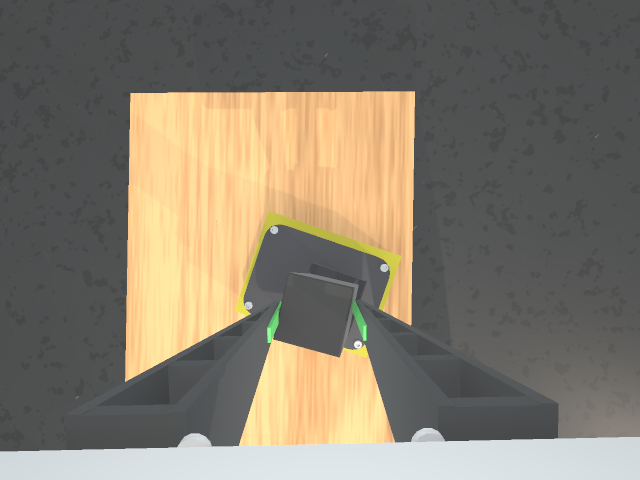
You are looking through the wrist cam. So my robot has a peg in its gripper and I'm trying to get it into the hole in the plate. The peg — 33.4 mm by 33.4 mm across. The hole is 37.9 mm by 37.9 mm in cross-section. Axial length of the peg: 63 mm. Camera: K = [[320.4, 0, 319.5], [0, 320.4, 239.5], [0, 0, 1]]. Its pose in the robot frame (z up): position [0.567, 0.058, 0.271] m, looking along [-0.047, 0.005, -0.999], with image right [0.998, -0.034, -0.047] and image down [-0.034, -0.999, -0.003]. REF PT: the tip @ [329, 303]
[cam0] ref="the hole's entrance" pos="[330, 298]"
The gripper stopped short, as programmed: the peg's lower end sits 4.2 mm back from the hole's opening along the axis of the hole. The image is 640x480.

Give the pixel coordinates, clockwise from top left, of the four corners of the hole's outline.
[312, 263], [365, 281], [347, 333], [295, 315]
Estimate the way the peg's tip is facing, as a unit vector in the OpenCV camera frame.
[0.15, 0.12, 0.98]
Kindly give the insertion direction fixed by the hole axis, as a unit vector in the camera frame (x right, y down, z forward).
[0.05, 0.00, 1.00]
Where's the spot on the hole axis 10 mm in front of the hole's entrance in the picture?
[329, 301]
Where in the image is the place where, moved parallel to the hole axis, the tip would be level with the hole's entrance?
[329, 302]
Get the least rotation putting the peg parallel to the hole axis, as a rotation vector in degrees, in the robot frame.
[7, 6, 0]
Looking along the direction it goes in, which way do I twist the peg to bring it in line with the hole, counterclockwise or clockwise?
Twist it 7° clockwise.
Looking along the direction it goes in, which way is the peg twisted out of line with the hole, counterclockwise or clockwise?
It's twisted 7° counterclockwise out of line.
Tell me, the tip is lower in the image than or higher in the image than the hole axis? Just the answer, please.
Lower
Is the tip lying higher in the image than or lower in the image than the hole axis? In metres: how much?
Lower, 0.0026 m
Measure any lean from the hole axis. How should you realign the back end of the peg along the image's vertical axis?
Tilt it down
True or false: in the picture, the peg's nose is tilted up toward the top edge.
False
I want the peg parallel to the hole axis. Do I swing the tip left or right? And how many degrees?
Left, 6°
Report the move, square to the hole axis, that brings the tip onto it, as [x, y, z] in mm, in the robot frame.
[0.6, 2.6, 0.0]
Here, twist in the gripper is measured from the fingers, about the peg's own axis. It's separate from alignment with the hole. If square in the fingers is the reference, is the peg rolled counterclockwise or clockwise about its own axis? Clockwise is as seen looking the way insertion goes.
Clockwise
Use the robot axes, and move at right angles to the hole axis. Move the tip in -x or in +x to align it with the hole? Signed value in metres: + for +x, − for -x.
0.0006
